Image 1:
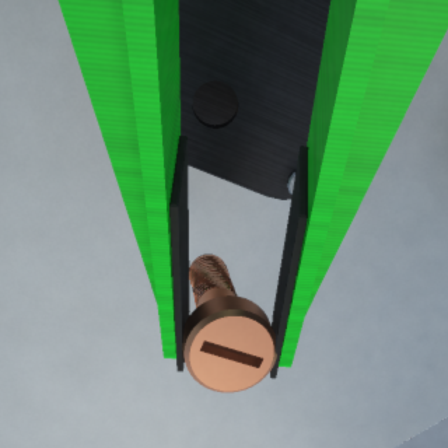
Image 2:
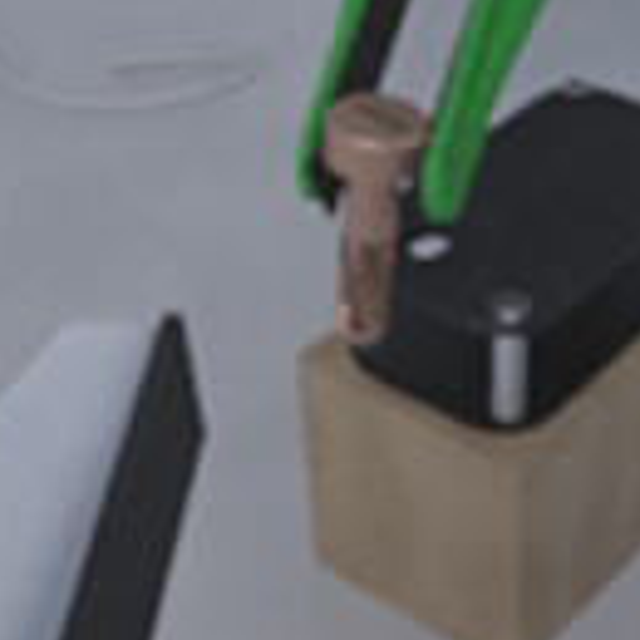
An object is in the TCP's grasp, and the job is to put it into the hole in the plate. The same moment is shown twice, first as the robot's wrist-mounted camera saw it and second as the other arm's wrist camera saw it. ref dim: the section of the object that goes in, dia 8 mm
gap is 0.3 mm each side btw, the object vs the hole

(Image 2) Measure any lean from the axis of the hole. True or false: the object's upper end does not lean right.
false
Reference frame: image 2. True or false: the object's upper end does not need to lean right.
true
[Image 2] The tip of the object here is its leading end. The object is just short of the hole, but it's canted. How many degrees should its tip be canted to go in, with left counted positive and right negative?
-6°
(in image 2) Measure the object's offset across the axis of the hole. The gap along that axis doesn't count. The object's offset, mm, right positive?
-12 mm
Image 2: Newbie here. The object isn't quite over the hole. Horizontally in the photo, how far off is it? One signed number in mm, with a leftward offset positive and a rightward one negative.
+12 mm
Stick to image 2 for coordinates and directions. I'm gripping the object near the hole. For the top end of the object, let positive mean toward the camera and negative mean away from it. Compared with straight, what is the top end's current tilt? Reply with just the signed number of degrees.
-2
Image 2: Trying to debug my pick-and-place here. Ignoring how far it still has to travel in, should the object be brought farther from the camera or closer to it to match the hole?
Farther
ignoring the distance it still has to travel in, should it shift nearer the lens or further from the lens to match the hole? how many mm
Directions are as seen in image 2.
further from the lens, 29 mm
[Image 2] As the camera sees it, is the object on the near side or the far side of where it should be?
the near side
